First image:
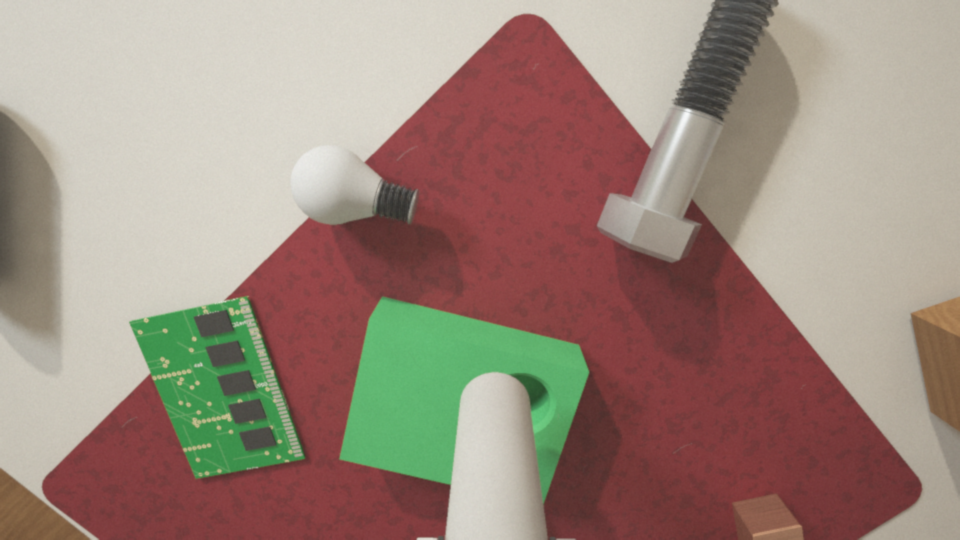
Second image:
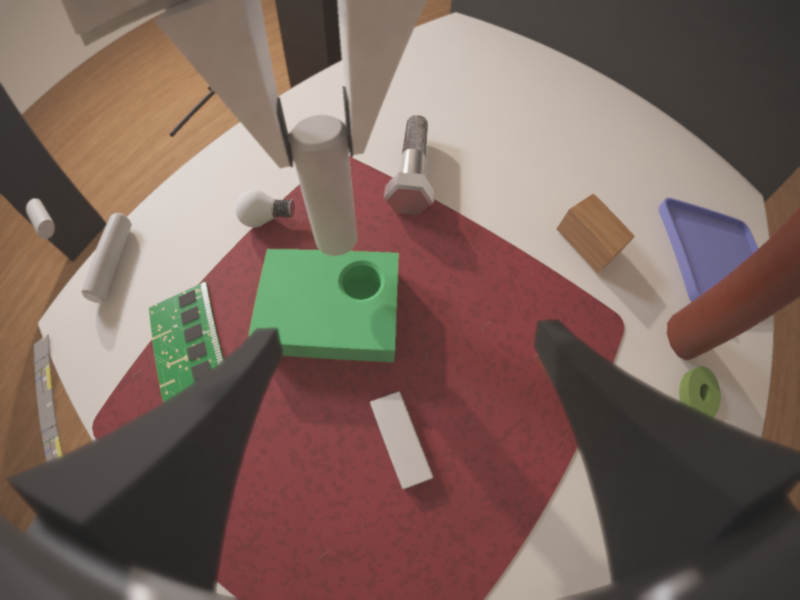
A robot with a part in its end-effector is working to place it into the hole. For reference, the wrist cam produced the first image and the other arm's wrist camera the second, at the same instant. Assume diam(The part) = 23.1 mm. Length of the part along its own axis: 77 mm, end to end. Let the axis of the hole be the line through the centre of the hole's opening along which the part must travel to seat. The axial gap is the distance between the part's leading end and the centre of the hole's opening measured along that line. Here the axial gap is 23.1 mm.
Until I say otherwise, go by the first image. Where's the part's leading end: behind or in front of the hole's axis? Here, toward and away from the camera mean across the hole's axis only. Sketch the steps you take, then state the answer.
The first image: tip at [495, 400], hole at [520, 405]
The second image: tip at [336, 240], hole at [361, 280]
Let g be the gap along the axis, d the offset away from the first image's camera, and s the offset to the right in the first image
s ≈ -8.9 mm
In the first image it looks -2.1 mm out along the axis: 0.51 g + 0.86 d + 0.04 s = -2.1
In the second image it looks 23.8 mm out along the axis: 0.48 g - 0.87 d + 0.11 s = 23.8
Solving: g = 23.1 mm, d = -15.7 mm
Final answer: In front
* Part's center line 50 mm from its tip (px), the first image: [496, 505]
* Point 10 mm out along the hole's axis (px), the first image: [521, 419]
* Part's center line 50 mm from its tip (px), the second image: [325, 177]
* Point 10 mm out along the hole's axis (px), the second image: [360, 272]
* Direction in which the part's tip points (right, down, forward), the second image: [-0.04, 0.42, 0.91]
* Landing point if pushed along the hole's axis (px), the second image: [341, 261]
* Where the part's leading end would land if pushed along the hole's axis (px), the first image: [494, 369]
